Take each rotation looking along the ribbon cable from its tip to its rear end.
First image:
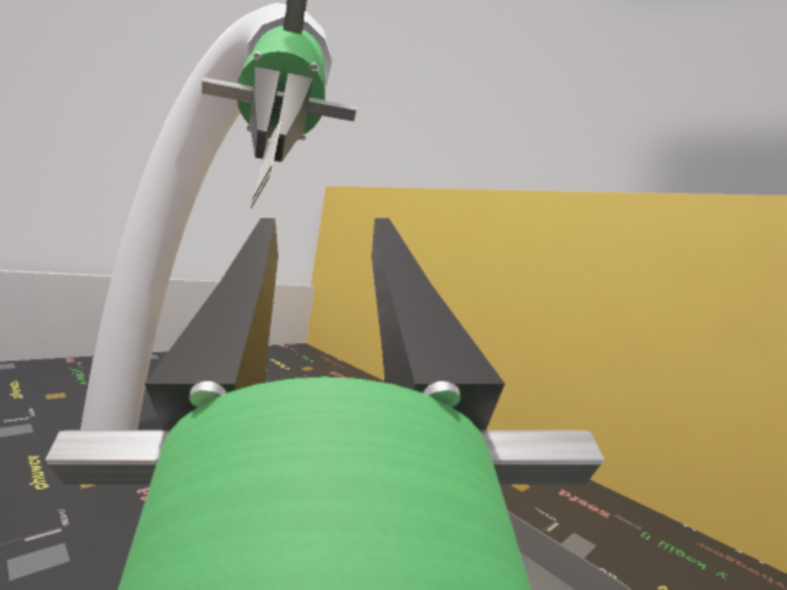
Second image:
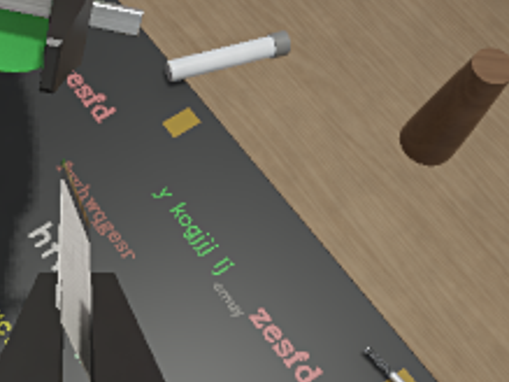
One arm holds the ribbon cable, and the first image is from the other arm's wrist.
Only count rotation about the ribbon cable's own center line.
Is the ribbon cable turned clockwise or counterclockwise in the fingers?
Clockwise
